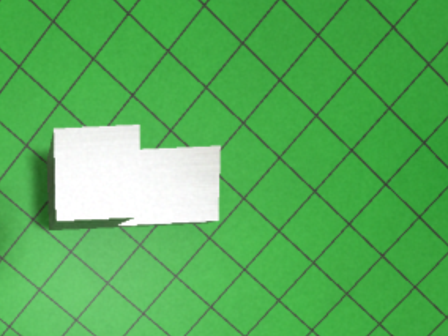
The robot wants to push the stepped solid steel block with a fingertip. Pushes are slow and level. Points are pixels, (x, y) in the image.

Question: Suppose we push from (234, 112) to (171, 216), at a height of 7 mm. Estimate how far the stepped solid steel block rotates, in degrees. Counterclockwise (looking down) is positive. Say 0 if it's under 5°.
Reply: -46
